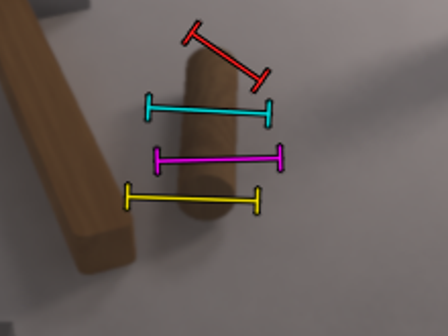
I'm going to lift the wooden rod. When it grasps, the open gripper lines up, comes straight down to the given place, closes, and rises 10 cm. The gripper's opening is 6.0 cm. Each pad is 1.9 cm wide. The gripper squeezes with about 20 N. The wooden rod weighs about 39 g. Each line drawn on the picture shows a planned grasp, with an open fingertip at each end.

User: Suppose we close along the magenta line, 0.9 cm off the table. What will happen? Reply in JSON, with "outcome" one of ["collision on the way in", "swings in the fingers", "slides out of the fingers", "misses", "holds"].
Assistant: {"outcome": "holds"}
